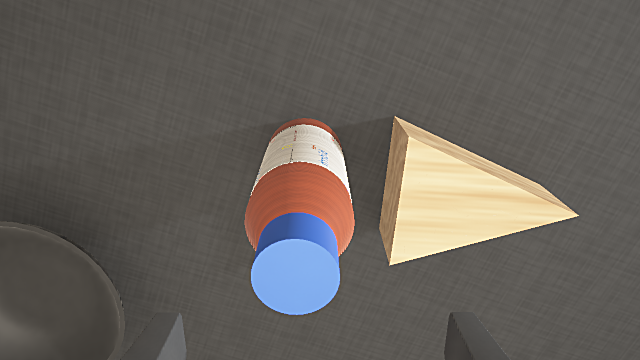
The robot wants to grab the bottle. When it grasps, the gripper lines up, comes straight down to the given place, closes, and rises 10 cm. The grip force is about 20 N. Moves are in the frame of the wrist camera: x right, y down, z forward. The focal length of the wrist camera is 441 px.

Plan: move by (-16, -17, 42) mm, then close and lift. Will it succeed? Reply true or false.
true

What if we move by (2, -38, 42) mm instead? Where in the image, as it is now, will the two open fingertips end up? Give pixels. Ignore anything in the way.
(224, 186) and (417, 186)
